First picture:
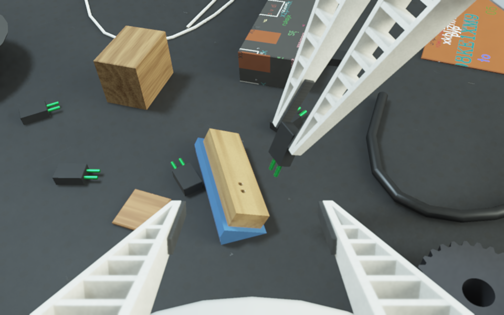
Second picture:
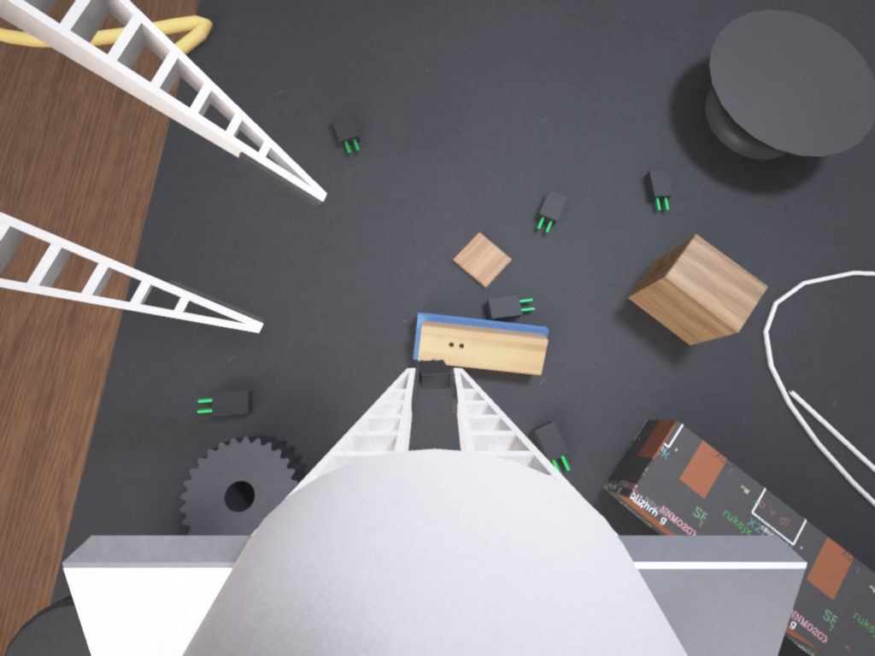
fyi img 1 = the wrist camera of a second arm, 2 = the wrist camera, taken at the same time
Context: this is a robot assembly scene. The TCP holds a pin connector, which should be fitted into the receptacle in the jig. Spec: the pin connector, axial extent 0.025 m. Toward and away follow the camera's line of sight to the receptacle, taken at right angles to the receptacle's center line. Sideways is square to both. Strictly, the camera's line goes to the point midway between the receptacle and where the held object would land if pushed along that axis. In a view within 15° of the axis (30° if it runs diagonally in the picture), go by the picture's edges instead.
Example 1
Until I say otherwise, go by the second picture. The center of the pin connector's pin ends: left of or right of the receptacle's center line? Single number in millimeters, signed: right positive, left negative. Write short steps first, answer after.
Leading end at x=427, y=361, receptacle at x=456, y=345
Gap along the axis ≈ 25.7 mm
Pushed straight in, it lands at x=428, y=343
Its miss has a component of 27.8 px left
Scale that way ≈ 2.01 px/mm
Offset = 27.8 / 2.01 = 13.8 mm
Final answer: -13.8
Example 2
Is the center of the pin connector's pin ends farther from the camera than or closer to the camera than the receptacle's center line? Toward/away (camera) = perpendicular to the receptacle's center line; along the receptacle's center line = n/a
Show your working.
The second picture: leading end at x=427, y=361, receptacle at x=456, y=345
The first picture: leading end at x=273, y=172, receptacle at x=241, y=187
Let g be the gap along the axis, d the offset away from the second picture's camera, and s the offset to the right in the second picture
s ≈ -13.8 mm
In the second picture it looks 4.7 mm out along the axis: 0.31 g + 0.94 d + 0.11 s = 4.7
In the first picture it looks 13.5 mm out along the axis: 0.79 g + 0.45 d + 0.42 s = 13.5
Solving: g = 25.4 mm, d = -1.8 mm
Final answer: Closer
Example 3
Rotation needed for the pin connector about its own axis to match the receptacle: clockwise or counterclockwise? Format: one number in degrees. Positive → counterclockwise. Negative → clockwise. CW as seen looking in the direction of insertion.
-7
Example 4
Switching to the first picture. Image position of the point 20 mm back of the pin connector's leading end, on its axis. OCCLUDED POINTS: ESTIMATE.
x=288, y=137
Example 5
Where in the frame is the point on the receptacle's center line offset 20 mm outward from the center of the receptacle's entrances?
x=258, y=160
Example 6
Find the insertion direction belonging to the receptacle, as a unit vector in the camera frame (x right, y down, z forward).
[-0.42, 0.71, 0.57]
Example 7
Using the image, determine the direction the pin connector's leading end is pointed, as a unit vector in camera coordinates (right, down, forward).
[-0.33, 0.80, 0.50]
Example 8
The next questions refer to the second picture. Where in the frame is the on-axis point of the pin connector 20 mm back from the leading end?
x=434, y=377
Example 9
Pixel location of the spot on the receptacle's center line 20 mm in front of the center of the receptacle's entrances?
x=458, y=359
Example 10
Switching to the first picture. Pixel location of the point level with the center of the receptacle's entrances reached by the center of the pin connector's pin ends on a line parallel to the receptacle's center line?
x=249, y=207
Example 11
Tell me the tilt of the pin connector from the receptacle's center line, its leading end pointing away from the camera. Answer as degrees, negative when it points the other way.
-4
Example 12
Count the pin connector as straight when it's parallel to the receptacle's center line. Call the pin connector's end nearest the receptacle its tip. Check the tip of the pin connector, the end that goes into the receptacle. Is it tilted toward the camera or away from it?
Toward the camera
